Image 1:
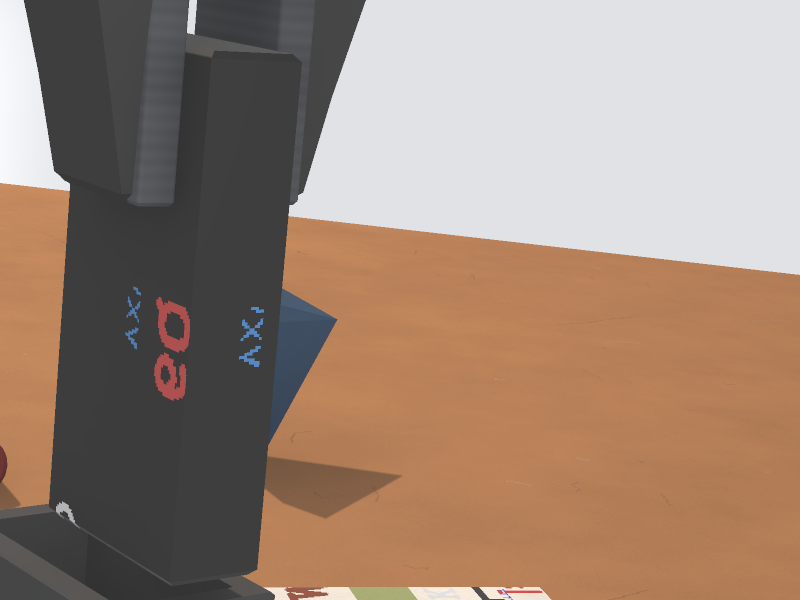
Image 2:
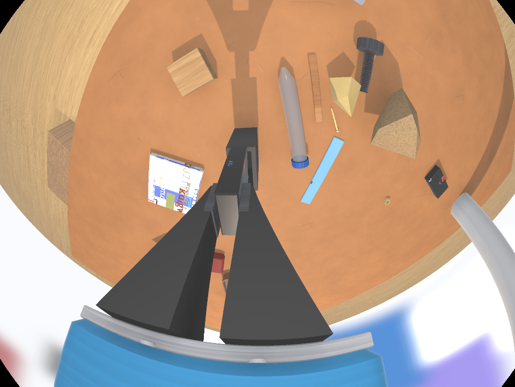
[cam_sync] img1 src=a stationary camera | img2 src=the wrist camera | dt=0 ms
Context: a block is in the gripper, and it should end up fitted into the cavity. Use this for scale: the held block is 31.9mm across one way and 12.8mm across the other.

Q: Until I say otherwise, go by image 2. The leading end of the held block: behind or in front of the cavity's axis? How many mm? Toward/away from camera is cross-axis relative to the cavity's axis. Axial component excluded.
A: In front, 8.5 mm

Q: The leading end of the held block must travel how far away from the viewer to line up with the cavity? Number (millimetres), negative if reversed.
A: 8.5

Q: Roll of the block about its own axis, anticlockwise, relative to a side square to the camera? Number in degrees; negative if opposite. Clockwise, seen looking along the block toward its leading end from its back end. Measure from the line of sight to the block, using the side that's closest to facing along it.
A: 14

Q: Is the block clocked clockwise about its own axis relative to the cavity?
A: Yes

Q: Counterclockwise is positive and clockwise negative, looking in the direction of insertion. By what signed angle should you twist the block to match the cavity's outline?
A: +2°

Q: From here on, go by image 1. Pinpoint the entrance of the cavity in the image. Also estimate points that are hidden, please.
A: [103, 553]

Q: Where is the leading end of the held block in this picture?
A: [149, 543]

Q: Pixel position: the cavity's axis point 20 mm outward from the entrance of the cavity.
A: [114, 409]

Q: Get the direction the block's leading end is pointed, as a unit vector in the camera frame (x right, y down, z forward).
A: [-0.10, 0.98, 0.19]

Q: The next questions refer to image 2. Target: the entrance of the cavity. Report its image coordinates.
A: [242, 170]

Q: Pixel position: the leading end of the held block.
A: [240, 163]

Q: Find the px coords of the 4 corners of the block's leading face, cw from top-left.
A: [232, 147], [246, 146], [247, 178], [234, 178]

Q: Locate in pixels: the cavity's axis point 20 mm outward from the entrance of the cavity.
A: [240, 182]

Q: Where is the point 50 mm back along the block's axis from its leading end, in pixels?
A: [232, 199]

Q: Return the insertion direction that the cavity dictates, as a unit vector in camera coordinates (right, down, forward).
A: [0.00, -0.59, 0.81]

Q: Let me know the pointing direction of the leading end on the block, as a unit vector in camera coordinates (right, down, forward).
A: [0.00, -0.59, 0.81]

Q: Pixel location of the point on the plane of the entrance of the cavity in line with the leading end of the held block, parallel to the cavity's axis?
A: [240, 161]

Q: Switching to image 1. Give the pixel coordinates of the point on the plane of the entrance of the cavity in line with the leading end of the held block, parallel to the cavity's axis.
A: [146, 573]
